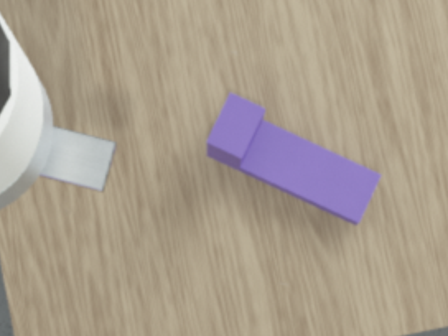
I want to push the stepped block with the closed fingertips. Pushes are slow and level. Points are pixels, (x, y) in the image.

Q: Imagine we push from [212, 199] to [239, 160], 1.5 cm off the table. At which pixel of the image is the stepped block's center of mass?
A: [274, 154]

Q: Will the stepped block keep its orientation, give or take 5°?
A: No.
